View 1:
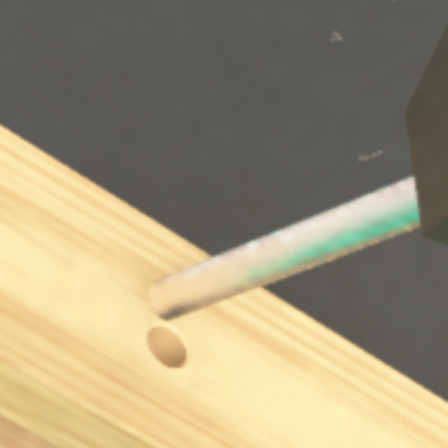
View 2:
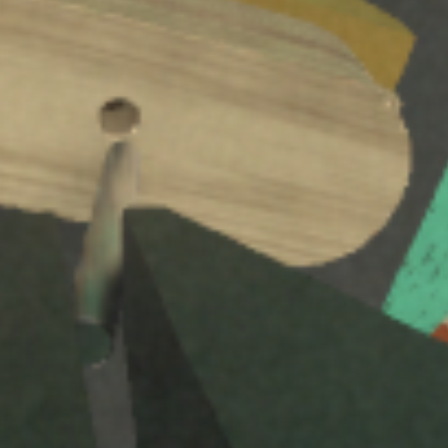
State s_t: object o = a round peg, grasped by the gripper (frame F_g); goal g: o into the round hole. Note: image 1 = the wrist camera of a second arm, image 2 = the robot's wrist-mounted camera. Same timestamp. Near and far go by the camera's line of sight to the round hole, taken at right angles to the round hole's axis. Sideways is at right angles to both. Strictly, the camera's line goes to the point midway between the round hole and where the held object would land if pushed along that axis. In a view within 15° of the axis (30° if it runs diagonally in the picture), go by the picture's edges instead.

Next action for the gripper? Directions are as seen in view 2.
Swing the round peg's back end 7° right and 14° away from the camera, pivoting on its tip. Shift the round peg 4.8 mm toward the camera. Then slide it straight in.
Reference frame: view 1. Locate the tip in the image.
[162, 300]
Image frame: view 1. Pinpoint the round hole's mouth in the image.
[168, 345]
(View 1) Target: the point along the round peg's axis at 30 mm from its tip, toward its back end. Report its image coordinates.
[403, 206]
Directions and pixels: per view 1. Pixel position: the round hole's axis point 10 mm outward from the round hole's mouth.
[228, 294]
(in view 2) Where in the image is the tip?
[123, 156]
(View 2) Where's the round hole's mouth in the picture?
[118, 118]
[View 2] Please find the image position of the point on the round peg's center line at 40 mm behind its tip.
[95, 298]
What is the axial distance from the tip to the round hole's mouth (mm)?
0.7 mm
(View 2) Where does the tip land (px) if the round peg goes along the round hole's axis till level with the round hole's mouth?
[123, 154]
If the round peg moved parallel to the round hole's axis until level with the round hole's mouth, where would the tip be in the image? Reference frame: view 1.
[158, 304]
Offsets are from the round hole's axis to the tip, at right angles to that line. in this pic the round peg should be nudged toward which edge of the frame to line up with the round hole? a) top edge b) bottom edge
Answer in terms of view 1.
b
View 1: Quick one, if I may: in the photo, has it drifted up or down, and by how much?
Up, 3.8 mm
